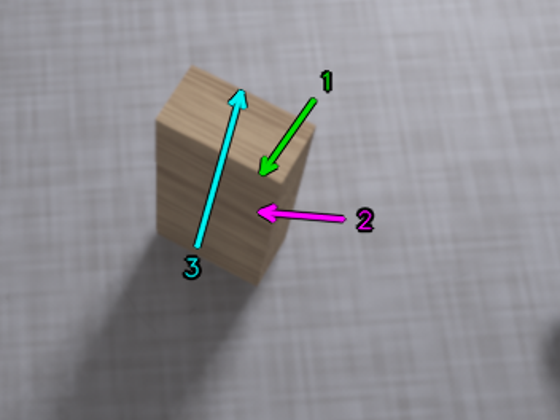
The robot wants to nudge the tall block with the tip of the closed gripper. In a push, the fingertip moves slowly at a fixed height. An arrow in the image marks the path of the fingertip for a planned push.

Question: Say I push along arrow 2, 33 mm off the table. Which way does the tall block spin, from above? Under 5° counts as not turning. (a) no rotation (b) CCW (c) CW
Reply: a
